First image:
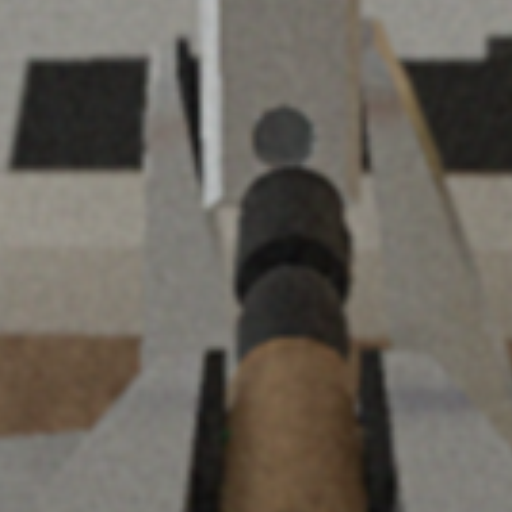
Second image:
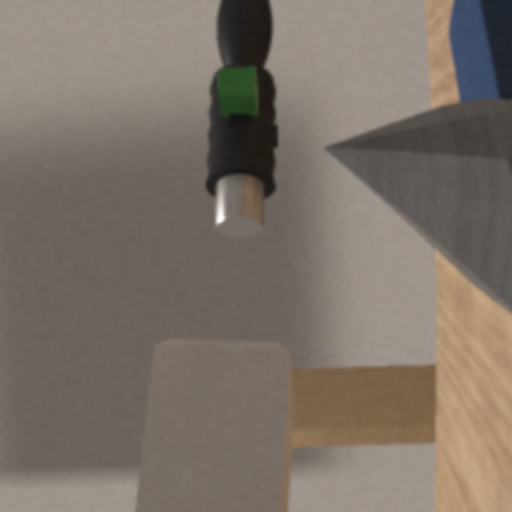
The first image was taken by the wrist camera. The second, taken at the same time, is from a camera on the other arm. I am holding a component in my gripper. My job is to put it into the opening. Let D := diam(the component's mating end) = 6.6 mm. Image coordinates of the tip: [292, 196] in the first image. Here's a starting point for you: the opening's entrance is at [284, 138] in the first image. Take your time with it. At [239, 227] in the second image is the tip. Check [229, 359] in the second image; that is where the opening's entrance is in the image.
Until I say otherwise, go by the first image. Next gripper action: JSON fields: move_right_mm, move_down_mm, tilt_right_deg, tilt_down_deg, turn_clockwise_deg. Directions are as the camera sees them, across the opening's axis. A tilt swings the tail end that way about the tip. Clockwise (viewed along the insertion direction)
{"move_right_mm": 0.0, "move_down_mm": -1.7, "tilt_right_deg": 2, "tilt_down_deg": -4, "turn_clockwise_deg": 0}
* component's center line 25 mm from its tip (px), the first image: [292, 288]
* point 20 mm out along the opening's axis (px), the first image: [292, 180]
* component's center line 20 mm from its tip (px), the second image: [242, 108]
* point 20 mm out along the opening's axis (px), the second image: [241, 228]
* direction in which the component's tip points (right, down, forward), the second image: [-0.04, 0.98, -0.20]
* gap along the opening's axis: 19.0 mm
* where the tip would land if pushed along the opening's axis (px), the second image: [228, 354]
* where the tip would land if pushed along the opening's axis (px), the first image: [283, 154]
